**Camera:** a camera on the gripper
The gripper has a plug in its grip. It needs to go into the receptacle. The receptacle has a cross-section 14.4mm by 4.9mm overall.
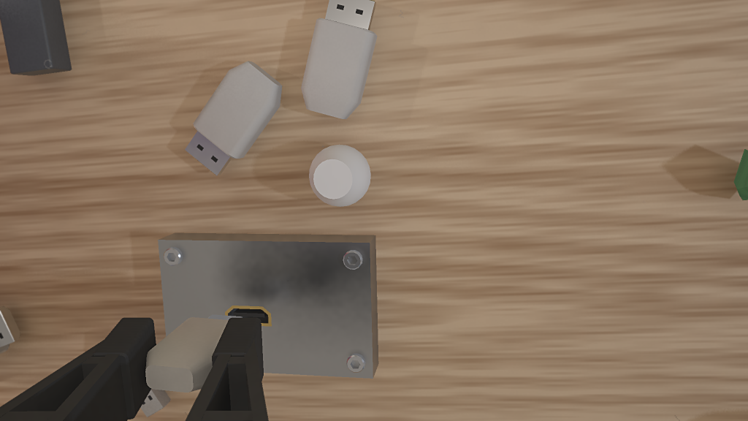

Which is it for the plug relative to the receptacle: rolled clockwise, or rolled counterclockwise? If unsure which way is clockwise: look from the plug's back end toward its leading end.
Clockwise
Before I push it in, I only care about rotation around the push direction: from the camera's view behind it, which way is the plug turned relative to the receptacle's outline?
Clockwise
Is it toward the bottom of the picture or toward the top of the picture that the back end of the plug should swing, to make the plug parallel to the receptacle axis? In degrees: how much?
2.7 degrees up
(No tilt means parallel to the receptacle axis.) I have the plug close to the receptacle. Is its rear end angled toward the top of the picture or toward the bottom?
Bottom
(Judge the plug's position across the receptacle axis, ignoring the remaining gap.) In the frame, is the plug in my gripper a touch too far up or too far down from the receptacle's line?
up
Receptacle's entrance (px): [247, 315]
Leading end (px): [227, 321]
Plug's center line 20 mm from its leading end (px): [199, 349]
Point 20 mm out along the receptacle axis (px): [223, 337]
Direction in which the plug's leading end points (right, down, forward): [0.16, -0.21, 0.96]
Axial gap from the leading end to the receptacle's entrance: 13 mm
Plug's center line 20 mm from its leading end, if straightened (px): [199, 346]
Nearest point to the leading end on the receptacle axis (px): [232, 330]
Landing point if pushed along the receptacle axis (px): [243, 308]
